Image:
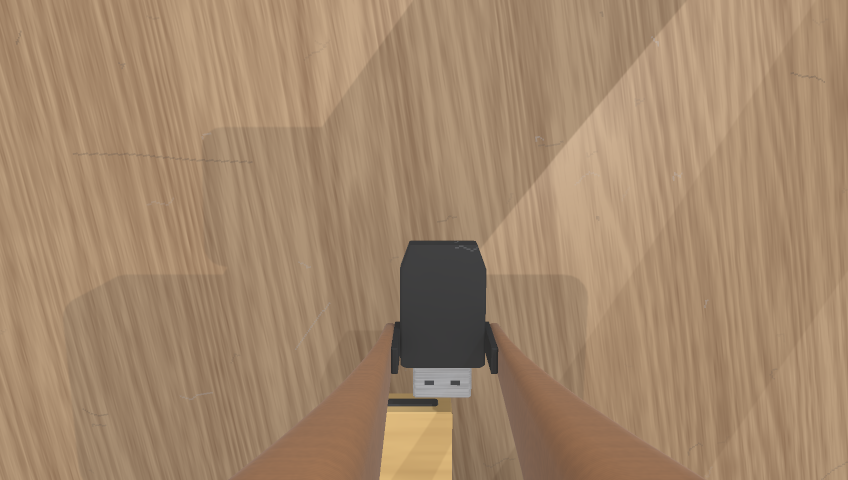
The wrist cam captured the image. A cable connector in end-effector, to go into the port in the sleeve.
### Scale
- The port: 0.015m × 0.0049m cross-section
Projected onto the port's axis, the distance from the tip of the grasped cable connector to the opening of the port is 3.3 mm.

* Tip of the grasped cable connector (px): [441, 394]
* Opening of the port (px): [409, 402]
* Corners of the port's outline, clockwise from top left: [380, 398], [437, 398], [438, 406], [379, 406]
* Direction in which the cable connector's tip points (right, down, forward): [0.00, 0.99, 0.16]
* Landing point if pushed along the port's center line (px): [441, 406]
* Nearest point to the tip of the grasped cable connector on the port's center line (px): [409, 390]

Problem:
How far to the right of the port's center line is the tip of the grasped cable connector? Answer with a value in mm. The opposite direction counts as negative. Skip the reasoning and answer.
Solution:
8.4

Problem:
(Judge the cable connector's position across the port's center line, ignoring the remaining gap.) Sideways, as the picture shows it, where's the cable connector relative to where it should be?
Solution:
Too far right

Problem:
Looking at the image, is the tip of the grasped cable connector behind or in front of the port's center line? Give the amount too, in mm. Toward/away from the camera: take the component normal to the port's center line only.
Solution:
In front, 2.4 mm

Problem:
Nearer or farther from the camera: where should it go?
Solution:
farther

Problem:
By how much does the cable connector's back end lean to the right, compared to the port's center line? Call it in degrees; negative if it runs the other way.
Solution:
0

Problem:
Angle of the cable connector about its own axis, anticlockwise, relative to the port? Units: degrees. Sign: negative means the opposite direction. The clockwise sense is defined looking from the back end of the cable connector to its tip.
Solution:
0
